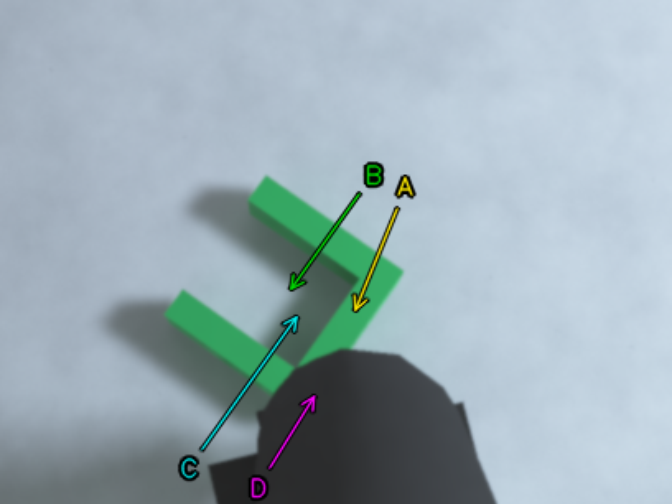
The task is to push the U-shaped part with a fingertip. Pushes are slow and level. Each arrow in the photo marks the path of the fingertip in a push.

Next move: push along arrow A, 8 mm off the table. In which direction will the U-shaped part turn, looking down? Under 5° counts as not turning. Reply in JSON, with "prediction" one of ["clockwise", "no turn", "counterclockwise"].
{"prediction": "clockwise"}
